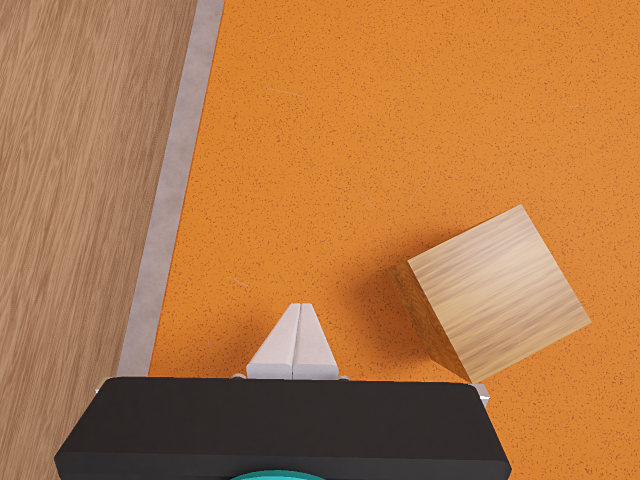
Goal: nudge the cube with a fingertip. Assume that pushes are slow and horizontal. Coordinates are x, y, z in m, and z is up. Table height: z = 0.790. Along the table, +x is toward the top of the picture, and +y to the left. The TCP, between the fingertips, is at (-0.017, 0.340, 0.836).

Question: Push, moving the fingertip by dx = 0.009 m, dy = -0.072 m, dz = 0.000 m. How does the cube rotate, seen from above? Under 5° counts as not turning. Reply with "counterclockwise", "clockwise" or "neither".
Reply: neither

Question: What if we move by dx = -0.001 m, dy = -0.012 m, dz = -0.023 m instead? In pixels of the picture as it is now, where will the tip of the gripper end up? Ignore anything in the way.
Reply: (325, 313)

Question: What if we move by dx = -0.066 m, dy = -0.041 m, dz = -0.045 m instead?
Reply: (377, 428)

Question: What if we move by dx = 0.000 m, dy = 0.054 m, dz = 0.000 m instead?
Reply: (187, 313)
